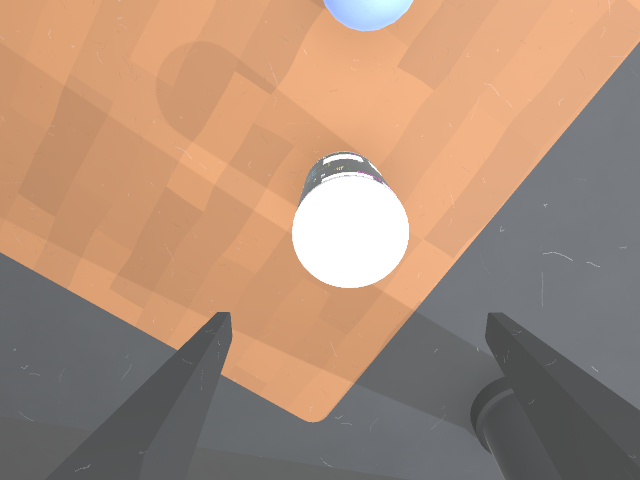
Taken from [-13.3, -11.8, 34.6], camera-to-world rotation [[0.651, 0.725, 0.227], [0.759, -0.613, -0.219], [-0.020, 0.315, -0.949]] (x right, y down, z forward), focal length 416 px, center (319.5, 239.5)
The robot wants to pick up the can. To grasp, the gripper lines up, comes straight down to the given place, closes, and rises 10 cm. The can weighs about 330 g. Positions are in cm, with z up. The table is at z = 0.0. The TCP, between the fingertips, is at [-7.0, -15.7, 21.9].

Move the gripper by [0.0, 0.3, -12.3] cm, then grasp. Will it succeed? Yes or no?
Yes

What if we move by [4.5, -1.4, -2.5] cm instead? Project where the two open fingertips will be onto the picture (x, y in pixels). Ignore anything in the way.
[294, 383] and [497, 384]

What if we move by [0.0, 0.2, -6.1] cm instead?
[262, 258] and [444, 258]
